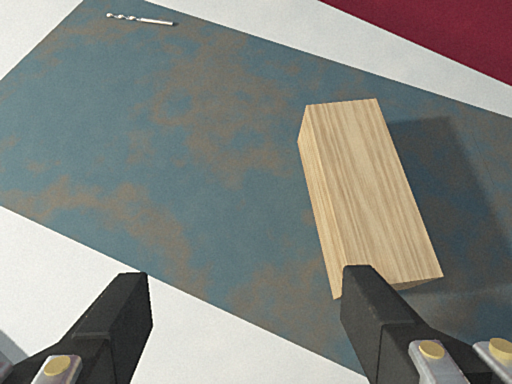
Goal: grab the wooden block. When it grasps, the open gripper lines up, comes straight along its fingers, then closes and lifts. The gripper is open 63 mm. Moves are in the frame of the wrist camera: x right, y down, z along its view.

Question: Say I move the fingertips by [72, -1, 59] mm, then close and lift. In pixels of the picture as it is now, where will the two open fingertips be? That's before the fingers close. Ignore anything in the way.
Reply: [328, 260] and [448, 256]

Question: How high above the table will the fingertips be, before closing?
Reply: 40 mm

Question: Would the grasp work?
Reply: Yes

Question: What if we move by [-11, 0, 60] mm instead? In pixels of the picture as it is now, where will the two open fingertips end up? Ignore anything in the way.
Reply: [166, 261] and [288, 257]

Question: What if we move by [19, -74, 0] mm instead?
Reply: [210, 76] and [398, 74]
